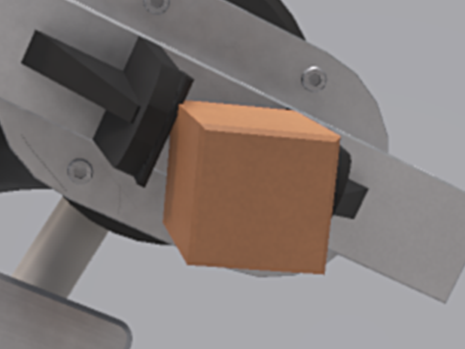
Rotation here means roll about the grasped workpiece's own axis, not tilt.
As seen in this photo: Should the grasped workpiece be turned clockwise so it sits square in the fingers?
Yes
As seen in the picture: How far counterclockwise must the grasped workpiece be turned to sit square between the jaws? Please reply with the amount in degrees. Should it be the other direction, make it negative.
-20
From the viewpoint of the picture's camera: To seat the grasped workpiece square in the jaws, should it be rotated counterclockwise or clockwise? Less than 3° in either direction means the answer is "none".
Clockwise
